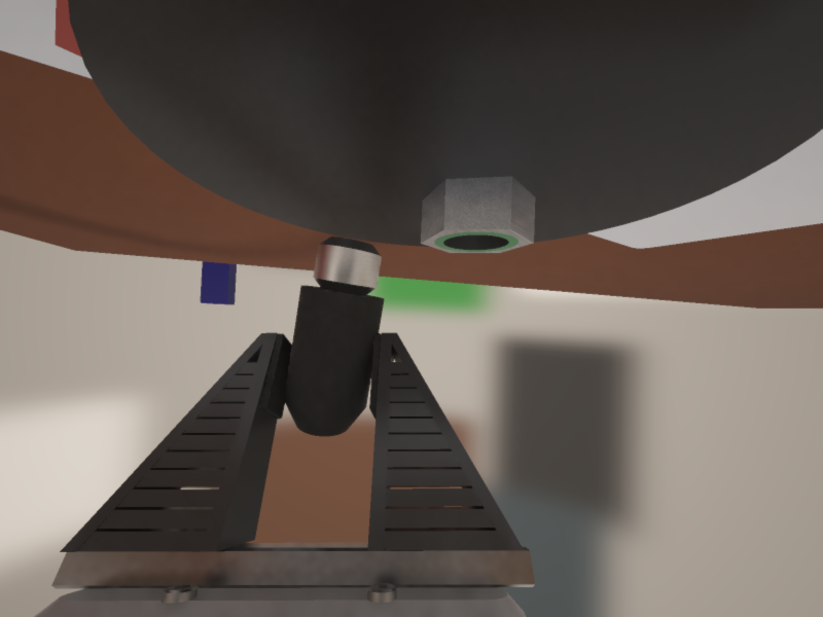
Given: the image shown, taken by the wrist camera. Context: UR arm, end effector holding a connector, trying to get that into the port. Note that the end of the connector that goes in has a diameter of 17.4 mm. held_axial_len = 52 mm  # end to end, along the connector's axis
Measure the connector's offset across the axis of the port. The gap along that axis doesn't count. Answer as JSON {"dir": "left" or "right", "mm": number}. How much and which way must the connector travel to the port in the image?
{"dir": "right", "mm": 34}
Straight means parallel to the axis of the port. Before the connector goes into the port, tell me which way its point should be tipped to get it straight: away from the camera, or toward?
Away
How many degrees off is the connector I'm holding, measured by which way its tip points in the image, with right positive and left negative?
7.5°
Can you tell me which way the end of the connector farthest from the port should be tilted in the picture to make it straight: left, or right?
Right
